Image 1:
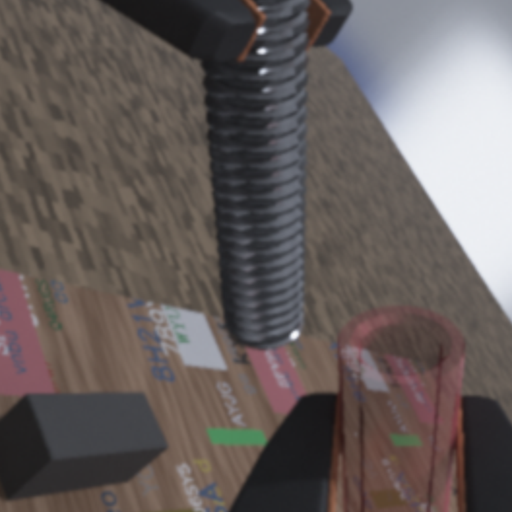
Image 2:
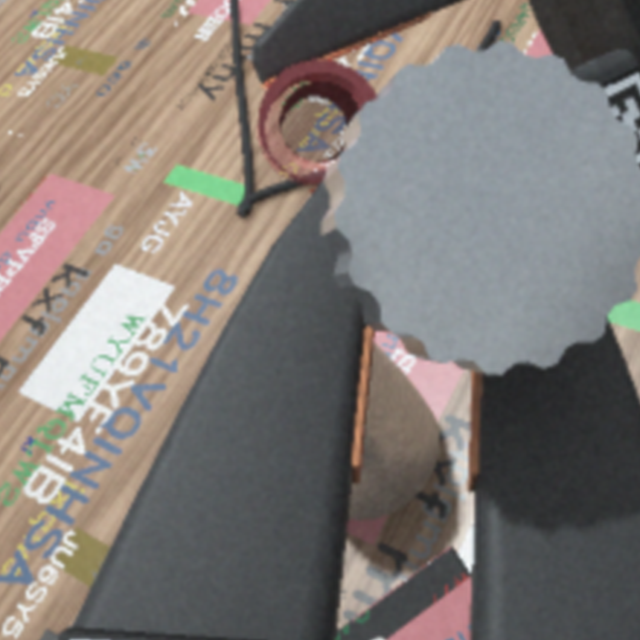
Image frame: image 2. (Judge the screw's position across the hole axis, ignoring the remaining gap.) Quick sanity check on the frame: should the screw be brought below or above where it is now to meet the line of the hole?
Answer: Above
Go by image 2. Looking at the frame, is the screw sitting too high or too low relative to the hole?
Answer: Too low
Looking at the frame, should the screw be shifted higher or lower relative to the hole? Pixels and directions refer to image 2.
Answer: Higher
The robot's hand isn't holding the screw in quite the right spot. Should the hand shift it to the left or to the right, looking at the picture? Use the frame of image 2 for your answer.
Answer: It should shift it to the left.
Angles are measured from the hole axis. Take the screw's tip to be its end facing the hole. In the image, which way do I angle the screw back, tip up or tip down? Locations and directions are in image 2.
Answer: Tip up
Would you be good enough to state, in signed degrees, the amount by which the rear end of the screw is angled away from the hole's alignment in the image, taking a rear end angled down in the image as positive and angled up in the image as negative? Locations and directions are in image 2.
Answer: -8°
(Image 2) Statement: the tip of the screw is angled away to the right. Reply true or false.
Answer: false
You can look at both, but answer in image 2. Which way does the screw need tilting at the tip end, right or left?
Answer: Right
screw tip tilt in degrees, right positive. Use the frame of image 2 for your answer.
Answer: -5
